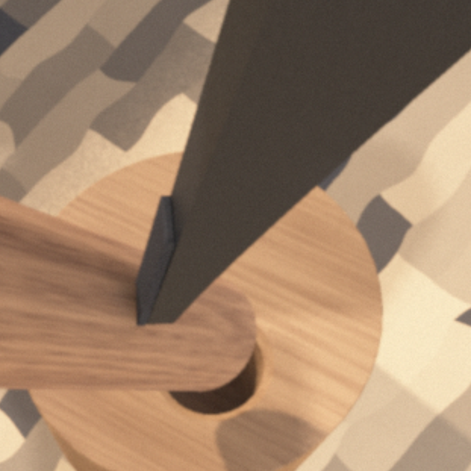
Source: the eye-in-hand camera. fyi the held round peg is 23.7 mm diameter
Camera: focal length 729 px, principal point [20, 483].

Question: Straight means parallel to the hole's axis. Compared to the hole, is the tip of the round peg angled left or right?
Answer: Right.
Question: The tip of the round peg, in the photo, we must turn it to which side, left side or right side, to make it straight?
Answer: left
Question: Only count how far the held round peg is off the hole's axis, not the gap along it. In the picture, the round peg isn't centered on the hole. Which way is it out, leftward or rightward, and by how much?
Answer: Leftward, 3 mm
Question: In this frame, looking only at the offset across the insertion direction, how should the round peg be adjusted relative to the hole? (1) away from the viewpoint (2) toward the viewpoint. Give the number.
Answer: 1
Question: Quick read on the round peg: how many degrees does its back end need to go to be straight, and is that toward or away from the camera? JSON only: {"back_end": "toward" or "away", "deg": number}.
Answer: {"back_end": "away", "deg": 21}
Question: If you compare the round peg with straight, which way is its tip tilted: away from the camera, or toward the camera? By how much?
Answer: Away from the camera, 21 degrees
